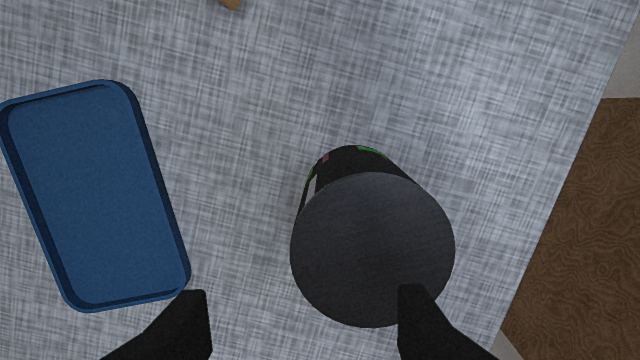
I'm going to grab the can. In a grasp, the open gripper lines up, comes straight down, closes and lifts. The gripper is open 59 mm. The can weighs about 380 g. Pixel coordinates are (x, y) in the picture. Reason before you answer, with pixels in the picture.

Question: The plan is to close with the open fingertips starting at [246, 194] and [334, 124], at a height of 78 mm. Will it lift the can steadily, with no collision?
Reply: Way in: clear.
Between the pads: nothing. They close 6 mm to the side of it.
Answer: No
